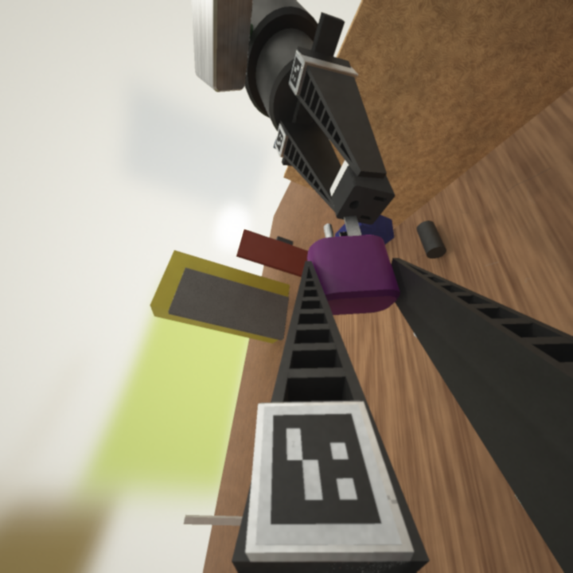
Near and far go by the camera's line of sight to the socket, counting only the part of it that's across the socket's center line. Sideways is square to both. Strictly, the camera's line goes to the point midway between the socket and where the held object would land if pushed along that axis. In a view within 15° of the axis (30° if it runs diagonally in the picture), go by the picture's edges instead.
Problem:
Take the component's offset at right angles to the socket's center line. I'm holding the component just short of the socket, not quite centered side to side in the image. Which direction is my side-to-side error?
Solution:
Leftward.
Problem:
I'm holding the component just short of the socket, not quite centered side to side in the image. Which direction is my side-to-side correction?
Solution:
Rightward.
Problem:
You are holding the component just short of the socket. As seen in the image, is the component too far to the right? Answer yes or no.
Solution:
No
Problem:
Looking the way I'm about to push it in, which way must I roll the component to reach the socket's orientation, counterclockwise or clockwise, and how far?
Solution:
Clockwise, 16.4°.
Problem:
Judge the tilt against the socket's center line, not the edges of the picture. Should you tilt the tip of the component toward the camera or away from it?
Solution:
away
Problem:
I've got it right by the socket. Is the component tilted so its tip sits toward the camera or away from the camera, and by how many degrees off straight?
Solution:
Tip toward the camera, 4.7°
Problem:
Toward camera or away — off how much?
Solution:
4 mm away from the camera.
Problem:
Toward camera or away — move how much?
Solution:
4 mm toward the camera.
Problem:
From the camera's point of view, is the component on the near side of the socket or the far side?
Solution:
The far side.
